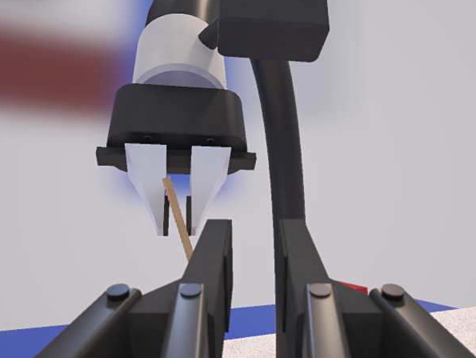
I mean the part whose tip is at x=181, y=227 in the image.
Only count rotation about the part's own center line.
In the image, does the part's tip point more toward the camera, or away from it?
Toward
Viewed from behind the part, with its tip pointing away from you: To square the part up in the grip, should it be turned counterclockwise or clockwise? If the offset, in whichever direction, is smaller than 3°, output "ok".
Counterclockwise
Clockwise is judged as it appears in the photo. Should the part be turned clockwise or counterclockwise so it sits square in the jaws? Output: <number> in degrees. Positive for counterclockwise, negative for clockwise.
-19
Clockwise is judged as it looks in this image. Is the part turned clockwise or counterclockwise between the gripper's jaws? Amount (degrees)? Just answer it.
19° counterclockwise
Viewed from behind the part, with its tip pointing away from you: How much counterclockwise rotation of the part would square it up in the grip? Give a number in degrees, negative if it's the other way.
19
